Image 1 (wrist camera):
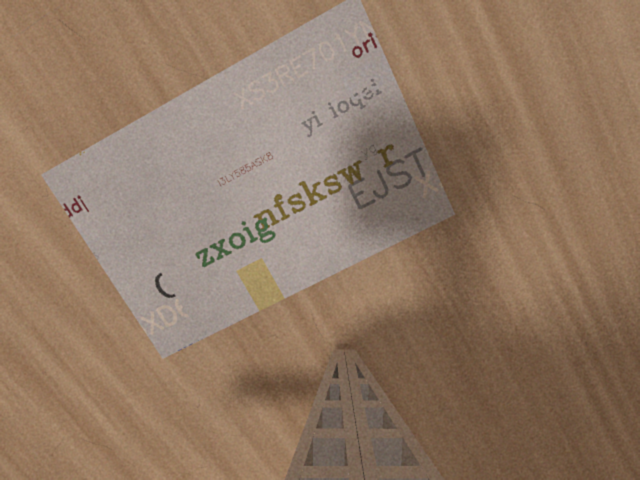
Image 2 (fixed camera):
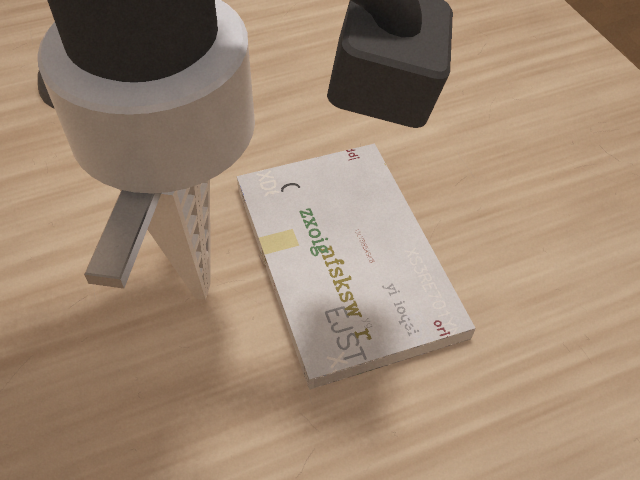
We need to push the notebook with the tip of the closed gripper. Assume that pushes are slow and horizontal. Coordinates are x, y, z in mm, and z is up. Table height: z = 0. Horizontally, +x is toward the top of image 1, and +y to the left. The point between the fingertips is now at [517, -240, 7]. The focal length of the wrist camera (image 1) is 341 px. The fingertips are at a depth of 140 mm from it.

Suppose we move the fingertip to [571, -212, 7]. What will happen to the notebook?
It slides along with almost no turn.
